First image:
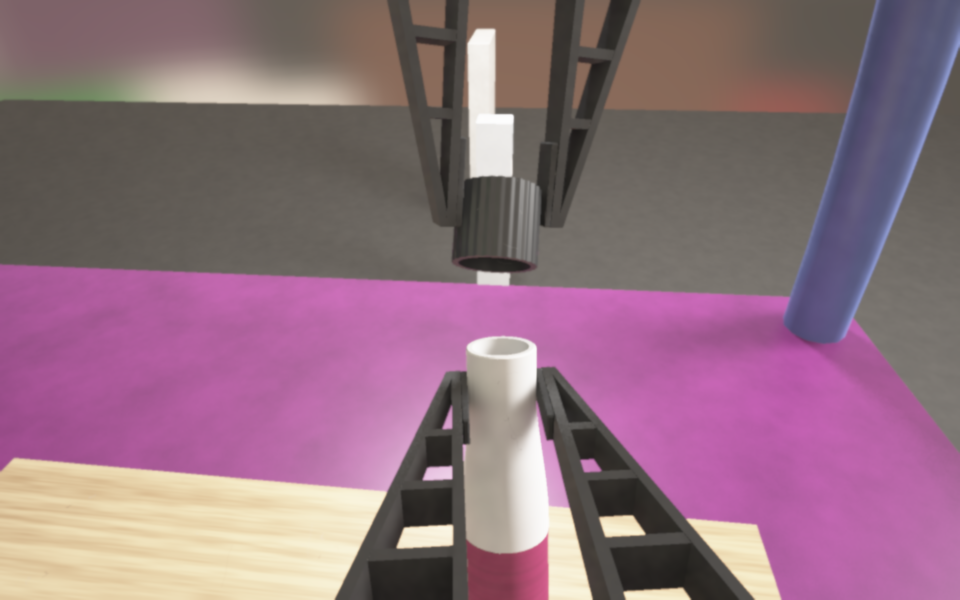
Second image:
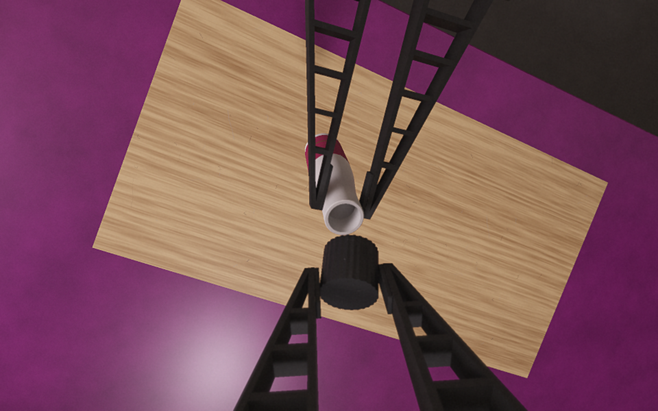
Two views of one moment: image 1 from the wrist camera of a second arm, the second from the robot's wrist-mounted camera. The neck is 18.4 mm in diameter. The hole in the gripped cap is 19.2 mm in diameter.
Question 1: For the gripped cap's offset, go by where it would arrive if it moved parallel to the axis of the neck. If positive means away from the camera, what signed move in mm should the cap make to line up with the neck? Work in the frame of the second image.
-4.2 mm
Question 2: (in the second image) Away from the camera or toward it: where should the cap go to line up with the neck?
Toward it
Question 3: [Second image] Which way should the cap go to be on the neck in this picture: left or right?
right
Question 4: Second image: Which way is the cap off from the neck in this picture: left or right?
left
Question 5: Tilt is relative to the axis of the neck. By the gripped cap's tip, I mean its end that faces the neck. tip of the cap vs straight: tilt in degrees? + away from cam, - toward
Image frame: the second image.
-15°
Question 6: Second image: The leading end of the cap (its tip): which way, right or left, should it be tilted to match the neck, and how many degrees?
Left, 16°
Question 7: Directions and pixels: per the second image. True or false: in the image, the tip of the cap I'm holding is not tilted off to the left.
True
